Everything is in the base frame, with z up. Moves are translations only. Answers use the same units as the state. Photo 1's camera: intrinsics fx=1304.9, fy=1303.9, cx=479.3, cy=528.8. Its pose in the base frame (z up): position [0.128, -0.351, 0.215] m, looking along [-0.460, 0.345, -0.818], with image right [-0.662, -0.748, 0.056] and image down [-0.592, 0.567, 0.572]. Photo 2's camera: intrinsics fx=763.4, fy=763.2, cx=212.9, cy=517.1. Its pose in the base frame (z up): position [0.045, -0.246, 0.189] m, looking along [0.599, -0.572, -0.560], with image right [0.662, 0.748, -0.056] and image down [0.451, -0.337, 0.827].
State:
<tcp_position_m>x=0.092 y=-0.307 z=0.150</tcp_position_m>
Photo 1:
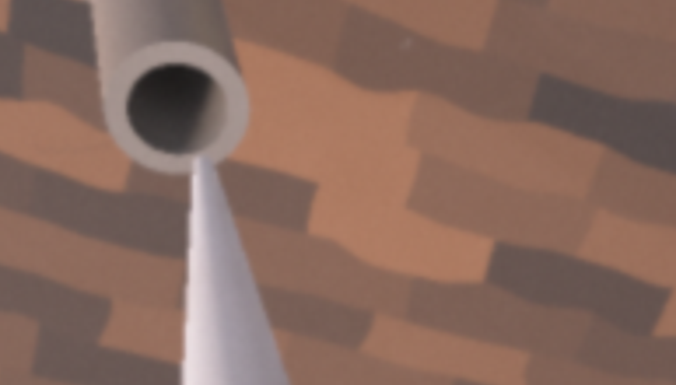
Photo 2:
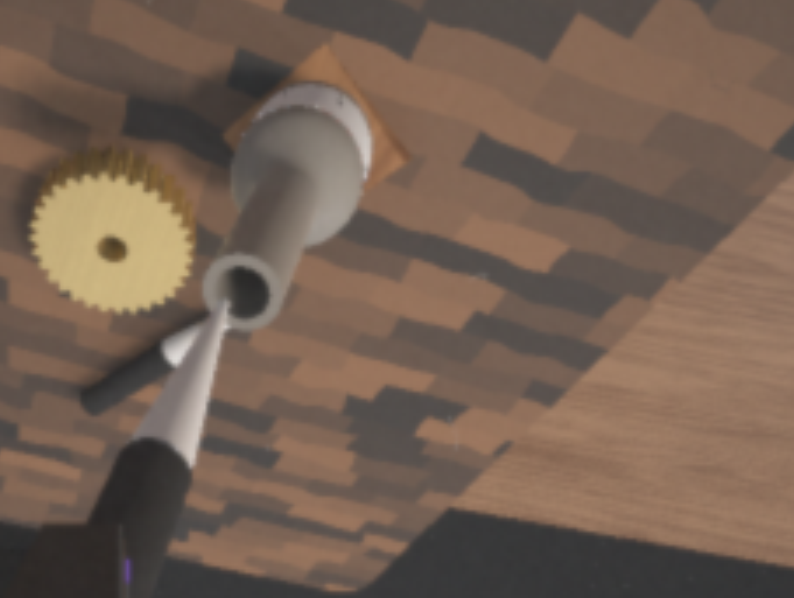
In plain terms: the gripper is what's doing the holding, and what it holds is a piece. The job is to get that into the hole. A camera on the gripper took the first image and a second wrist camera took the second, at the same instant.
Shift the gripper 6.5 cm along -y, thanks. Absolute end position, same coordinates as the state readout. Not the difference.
x=0.092 y=-0.372 z=0.150
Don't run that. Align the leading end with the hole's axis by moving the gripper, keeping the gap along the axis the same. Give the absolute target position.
x=0.094 y=-0.307 z=0.151
